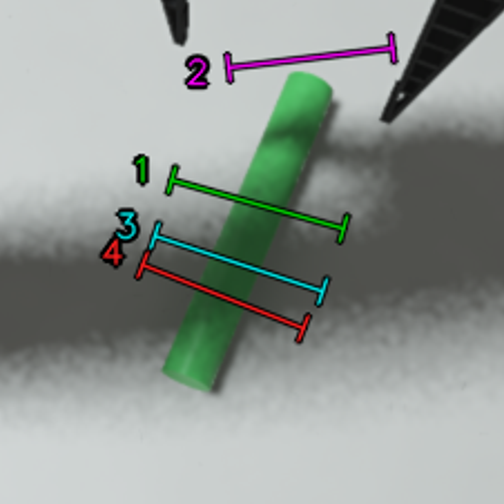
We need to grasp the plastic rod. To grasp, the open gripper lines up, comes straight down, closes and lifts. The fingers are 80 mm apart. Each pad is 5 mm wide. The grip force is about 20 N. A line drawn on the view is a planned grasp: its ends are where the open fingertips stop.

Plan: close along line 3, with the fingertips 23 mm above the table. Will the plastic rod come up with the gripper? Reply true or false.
false
